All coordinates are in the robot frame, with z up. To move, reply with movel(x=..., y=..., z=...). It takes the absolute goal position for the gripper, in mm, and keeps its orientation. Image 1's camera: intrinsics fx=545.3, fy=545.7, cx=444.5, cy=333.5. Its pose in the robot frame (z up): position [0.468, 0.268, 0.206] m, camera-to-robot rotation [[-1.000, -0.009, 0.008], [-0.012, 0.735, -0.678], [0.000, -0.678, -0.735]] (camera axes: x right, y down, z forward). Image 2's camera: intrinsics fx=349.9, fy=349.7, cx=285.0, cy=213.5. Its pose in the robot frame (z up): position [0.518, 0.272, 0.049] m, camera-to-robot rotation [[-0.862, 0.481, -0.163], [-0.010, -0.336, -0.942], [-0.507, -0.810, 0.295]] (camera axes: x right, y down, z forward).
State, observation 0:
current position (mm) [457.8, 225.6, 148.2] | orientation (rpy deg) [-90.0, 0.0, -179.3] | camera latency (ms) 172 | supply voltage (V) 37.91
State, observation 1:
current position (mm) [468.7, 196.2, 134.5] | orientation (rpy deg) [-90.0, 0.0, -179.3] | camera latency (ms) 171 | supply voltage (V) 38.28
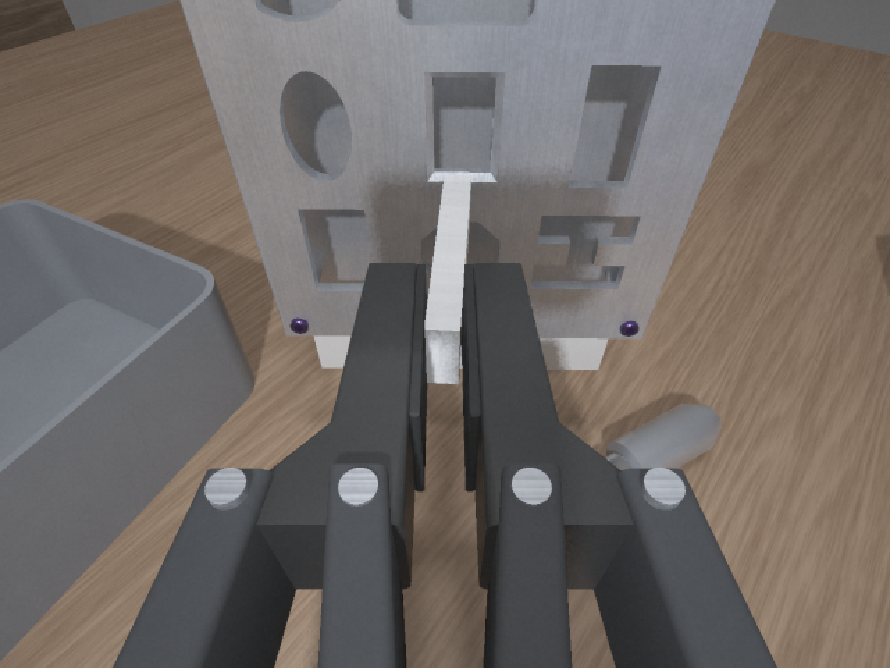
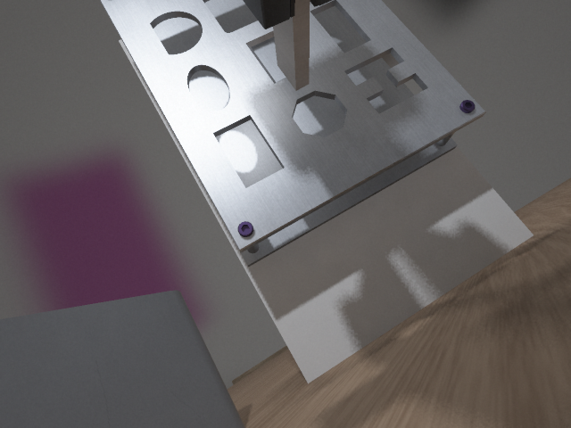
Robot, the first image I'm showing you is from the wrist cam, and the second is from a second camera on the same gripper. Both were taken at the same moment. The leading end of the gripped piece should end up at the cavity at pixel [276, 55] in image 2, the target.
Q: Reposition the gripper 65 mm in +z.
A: movel(x=468.7, y=196.2, z=199.5)

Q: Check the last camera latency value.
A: 171 ms

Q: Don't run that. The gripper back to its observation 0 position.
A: movel(x=457.8, y=225.6, z=148.2)

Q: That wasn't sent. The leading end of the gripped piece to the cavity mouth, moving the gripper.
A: movel(x=467.7, y=192.4, z=149.7)
